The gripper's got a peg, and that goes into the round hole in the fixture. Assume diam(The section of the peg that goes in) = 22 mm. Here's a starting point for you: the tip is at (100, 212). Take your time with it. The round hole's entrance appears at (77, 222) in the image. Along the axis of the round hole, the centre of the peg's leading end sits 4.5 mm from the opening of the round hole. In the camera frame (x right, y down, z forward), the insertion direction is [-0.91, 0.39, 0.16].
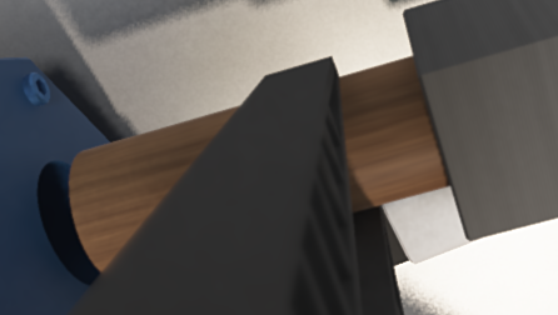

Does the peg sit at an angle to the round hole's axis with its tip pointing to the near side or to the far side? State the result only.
near side

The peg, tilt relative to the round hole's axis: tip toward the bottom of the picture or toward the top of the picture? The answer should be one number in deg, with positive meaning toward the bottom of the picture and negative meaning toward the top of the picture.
-7

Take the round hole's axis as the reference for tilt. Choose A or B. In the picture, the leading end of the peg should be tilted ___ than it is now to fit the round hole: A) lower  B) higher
A

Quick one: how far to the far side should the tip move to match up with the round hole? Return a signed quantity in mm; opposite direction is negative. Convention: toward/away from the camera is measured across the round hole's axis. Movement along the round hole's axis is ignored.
0

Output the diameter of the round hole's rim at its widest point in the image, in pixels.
133 px

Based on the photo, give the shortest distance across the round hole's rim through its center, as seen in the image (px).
63 px

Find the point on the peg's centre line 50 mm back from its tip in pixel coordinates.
(383, 133)

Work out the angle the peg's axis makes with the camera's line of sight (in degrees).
67°

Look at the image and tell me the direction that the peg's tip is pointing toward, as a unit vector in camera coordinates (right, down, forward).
[-0.95, 0.27, 0.12]

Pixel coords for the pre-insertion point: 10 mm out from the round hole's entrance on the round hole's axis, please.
(128, 200)

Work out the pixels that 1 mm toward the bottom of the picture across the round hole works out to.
5.8

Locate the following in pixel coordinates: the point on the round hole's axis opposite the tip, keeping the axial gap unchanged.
(100, 212)

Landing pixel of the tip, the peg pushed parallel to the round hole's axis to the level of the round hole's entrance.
(77, 222)
